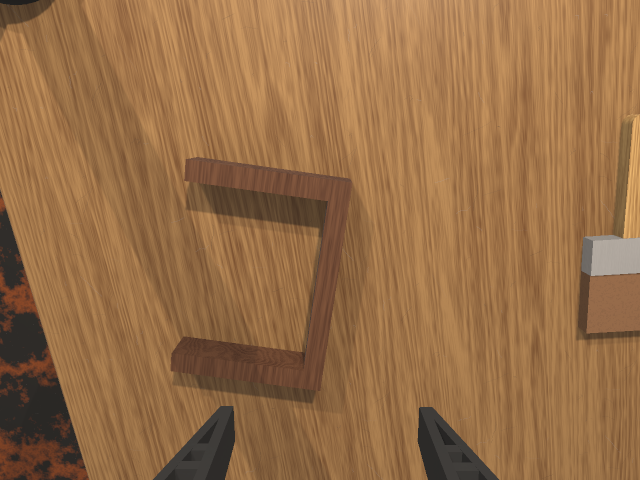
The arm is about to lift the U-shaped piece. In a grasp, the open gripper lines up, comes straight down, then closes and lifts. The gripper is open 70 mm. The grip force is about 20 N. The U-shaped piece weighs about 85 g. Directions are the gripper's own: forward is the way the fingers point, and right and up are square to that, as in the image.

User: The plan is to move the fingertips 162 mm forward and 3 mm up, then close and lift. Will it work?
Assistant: Yes

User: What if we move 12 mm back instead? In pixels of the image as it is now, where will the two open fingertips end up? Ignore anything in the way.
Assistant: (227, 444) and (425, 445)

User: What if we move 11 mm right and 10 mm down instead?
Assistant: (264, 446) and (446, 447)
